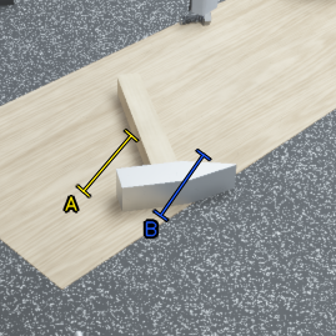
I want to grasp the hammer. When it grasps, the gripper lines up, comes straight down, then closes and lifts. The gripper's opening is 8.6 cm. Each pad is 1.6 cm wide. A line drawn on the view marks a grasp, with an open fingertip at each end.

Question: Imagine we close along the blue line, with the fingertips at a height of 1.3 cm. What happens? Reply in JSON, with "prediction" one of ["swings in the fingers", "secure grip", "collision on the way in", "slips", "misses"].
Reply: {"prediction": "secure grip"}
